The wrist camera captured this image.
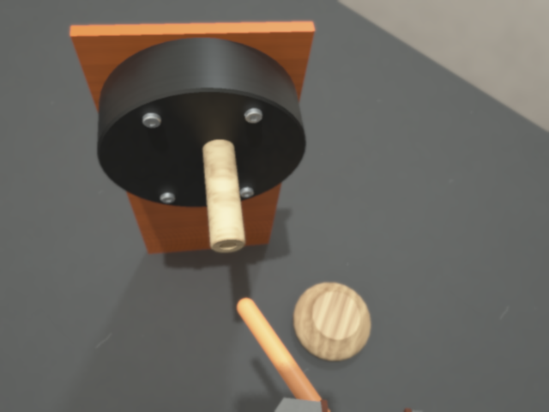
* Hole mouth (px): [228, 246]
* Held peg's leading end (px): [241, 300]
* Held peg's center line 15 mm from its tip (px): [271, 344]
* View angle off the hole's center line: 67°
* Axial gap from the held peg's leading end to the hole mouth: 21 mm
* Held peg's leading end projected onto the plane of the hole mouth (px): [233, 231]
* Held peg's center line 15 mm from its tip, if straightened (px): [247, 355]

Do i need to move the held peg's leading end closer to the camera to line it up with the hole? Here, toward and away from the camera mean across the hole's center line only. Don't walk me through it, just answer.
No

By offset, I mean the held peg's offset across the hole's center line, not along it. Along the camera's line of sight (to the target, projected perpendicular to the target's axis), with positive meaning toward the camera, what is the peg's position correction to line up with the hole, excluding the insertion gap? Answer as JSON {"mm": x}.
{"mm": -11}

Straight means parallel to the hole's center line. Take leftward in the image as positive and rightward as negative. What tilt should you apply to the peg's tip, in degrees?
-26°

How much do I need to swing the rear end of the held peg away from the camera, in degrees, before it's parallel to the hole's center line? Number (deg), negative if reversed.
8

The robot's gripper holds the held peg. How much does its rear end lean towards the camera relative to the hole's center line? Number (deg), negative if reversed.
8
